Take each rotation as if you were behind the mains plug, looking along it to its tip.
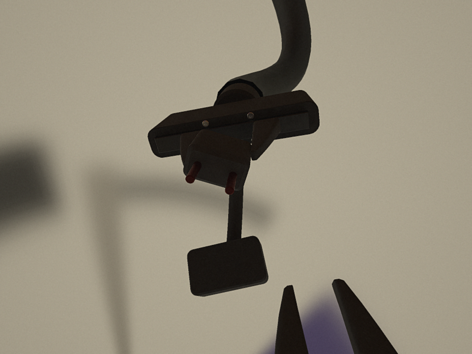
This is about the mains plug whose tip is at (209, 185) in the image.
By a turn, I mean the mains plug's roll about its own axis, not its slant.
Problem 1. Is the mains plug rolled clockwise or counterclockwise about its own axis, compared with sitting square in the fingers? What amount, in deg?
27 degrees counterclockwise
